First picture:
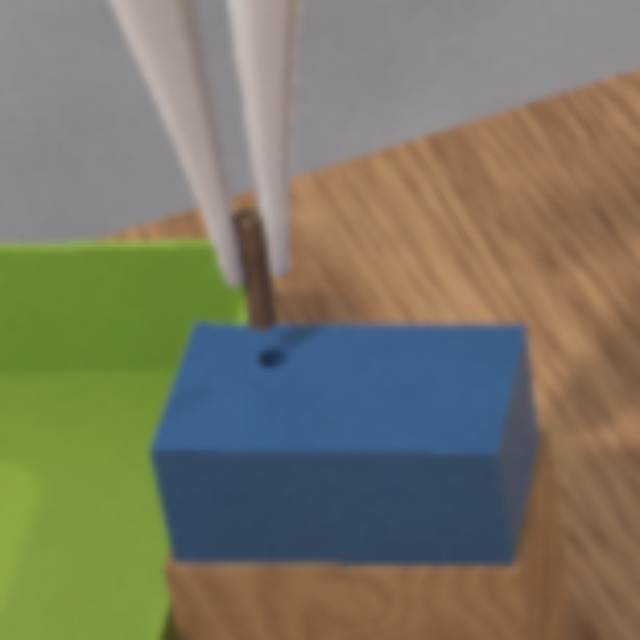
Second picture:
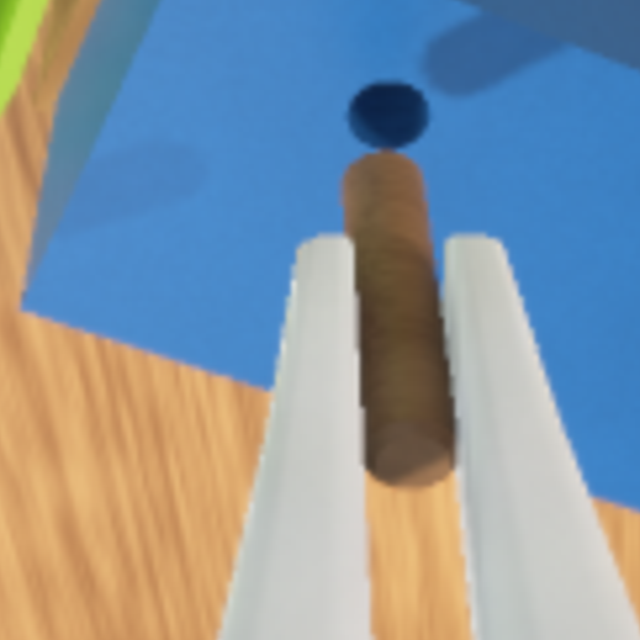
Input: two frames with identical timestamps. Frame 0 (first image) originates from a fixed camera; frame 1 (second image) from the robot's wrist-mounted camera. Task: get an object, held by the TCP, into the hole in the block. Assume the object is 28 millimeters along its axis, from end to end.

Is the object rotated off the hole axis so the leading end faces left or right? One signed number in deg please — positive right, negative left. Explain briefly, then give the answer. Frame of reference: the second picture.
Leading end at (382, 179)
20 mm back along its center line: (402, 372)
If it were straight, that would be at (392, 369)
The difference has a component of 9.7 px right
At about 16.27 px/mm, that's 9.7 / 16.27 = 0.6 mm
Its rear end leans asin(0.6 / 20) = 2° that way, so its leading end points left
So: -2
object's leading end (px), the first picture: (263, 324)
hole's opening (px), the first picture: (273, 357)
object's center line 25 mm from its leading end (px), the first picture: (249, 226)
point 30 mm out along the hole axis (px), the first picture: (252, 240)
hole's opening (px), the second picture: (388, 115)
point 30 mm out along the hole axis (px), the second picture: (406, 390)
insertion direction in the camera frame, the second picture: [-0.01, -0.61, 0.79]
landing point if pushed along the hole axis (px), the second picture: (378, 110)
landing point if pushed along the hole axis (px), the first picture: (269, 357)
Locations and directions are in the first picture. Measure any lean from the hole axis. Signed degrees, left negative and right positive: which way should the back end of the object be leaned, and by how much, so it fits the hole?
-2°
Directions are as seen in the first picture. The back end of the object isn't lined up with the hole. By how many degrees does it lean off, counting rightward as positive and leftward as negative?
+2°
